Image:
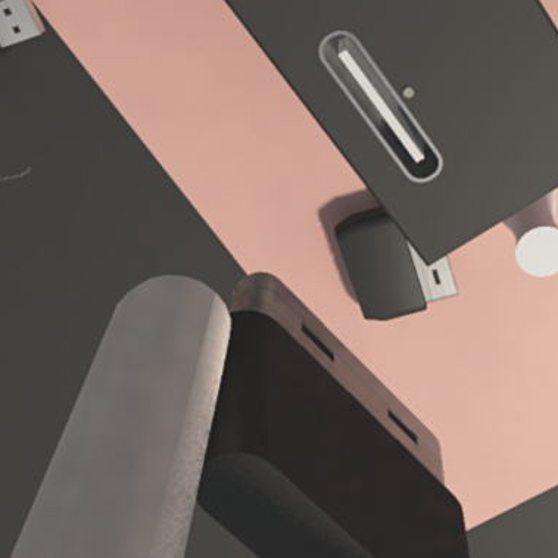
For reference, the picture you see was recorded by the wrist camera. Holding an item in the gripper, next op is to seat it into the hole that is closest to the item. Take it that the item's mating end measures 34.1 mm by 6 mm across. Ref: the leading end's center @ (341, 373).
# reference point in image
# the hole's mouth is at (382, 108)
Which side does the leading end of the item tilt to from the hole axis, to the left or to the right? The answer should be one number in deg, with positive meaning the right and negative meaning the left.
0.0
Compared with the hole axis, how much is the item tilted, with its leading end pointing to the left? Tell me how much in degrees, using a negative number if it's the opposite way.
0.0
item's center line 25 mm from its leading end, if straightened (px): (338, 529)
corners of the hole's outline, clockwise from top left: (316, 48), (345, 29), (444, 166), (416, 183)
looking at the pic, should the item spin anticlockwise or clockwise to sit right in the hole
clockwise
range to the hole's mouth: 19.1 cm
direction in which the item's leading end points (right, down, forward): [-0.04, -0.39, 0.92]
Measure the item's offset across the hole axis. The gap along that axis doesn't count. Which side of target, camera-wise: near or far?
Far.
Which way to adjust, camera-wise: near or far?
Near.
